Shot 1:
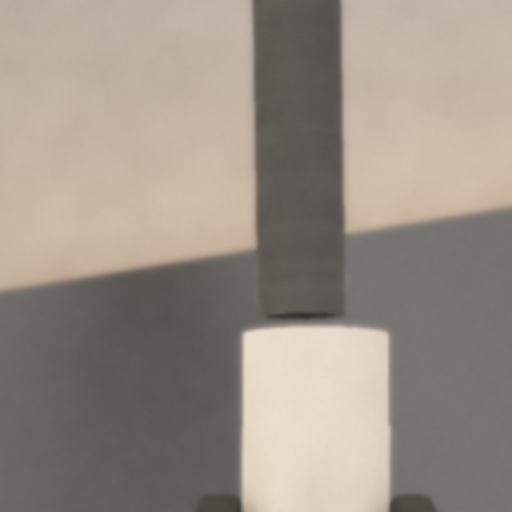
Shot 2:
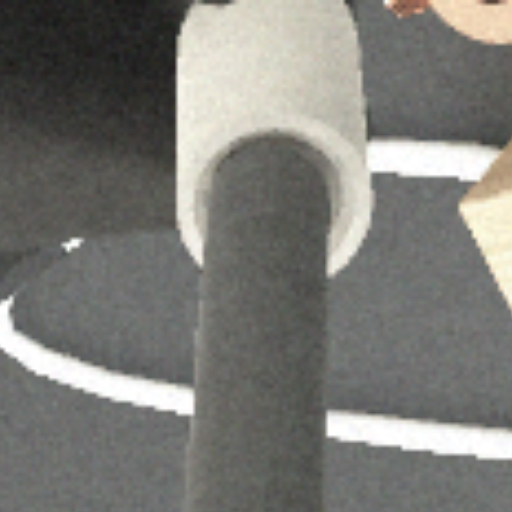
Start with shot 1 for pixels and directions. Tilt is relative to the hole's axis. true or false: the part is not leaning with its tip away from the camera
false
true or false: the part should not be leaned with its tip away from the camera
true
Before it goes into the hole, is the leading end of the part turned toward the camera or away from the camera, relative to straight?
away
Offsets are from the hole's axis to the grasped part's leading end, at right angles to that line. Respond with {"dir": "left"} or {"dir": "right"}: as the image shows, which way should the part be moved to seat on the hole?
{"dir": "right"}
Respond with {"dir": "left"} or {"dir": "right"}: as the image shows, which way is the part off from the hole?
{"dir": "left"}
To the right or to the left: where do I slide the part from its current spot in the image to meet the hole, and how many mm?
To the right, 1.7 mm
